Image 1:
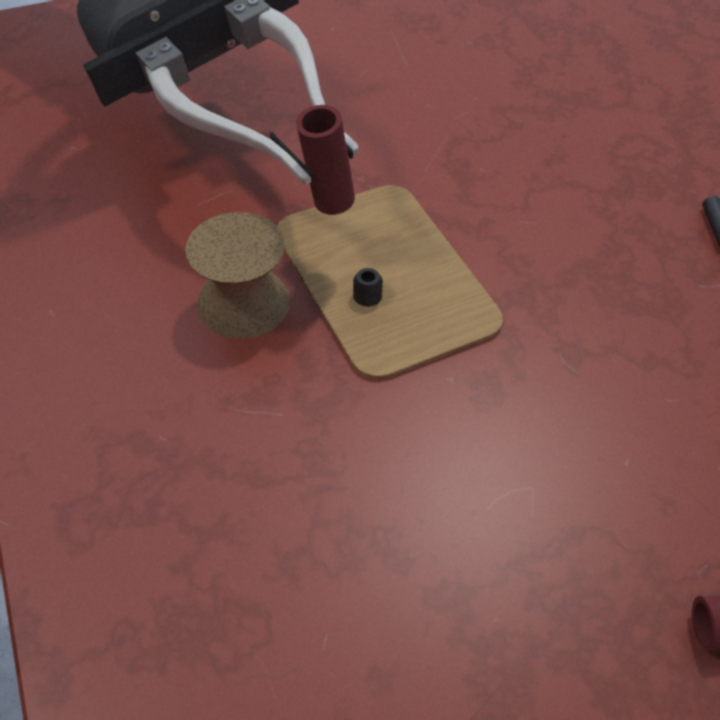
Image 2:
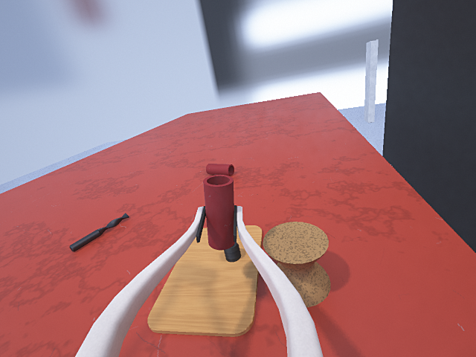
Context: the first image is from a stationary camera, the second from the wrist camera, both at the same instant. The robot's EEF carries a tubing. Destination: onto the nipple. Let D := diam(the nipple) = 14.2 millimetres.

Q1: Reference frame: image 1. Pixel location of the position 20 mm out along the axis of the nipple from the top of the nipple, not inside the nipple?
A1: [369, 245]

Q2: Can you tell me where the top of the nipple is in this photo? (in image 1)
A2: [368, 276]

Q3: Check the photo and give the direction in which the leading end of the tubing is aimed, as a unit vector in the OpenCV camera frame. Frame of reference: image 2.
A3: [0.02, 0.92, 0.39]

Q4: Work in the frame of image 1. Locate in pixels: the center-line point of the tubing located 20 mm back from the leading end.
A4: [328, 168]

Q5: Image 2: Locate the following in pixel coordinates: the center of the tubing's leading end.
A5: [221, 241]

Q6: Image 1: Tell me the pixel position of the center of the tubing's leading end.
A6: [334, 199]

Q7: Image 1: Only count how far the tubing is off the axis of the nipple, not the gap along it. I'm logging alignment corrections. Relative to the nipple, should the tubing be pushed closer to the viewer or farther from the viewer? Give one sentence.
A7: It should be pushed closer to the viewer.

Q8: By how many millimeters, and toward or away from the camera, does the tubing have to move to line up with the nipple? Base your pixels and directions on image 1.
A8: 23.6 mm toward the camera.

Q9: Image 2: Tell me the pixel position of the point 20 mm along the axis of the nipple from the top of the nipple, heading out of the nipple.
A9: [225, 225]

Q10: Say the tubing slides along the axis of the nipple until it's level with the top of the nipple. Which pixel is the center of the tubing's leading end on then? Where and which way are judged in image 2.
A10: [228, 269]

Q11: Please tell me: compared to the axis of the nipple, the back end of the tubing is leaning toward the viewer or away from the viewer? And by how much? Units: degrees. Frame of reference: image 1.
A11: 6° toward

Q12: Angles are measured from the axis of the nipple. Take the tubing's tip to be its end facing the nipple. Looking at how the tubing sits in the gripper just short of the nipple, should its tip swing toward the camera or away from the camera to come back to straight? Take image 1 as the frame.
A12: Its tip should swing 6° toward the camera.

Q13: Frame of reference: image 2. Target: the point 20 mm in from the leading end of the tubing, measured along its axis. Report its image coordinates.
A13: [220, 217]

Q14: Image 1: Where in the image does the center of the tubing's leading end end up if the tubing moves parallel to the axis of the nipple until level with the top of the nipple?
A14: [335, 240]

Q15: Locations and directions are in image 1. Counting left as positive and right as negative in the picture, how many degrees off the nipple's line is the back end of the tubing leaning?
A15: 7°

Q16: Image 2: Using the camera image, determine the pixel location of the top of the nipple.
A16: [230, 244]
